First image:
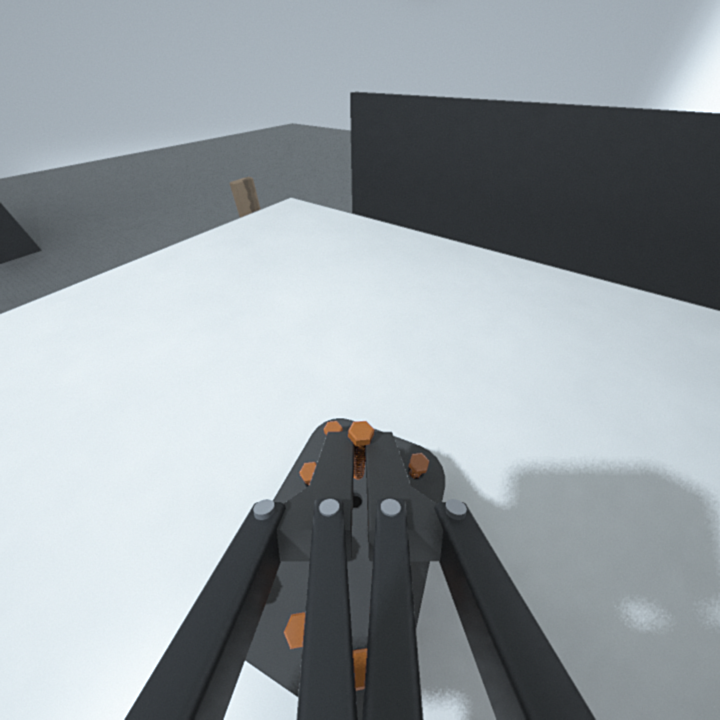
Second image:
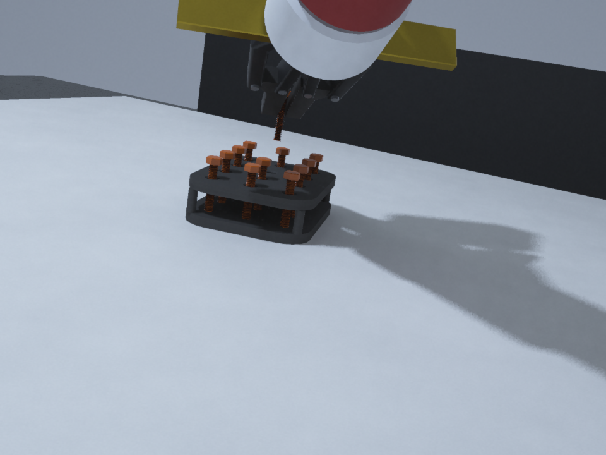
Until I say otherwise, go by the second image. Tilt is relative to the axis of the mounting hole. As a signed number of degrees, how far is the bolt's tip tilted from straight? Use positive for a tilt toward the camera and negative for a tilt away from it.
+8°
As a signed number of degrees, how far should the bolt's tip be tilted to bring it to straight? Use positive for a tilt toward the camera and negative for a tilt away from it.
-8°
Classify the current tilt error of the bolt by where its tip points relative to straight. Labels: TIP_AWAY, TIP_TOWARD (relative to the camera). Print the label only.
TIP_TOWARD
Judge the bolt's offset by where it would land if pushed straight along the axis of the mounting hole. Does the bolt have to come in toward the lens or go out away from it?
in
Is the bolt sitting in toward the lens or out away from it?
out
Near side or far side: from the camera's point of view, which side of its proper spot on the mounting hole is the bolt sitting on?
Far side
